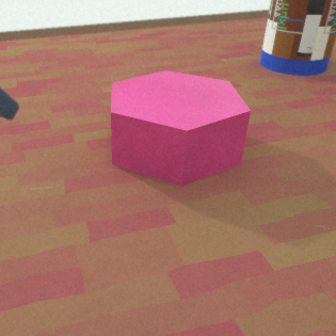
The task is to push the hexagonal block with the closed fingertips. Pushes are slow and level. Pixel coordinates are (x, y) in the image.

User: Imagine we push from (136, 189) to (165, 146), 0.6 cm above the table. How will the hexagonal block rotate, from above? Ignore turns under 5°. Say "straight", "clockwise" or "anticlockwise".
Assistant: straight

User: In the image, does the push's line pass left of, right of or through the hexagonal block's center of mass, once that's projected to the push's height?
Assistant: Through it

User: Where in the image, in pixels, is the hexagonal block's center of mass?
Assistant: (173, 120)

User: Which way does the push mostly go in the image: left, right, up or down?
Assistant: up
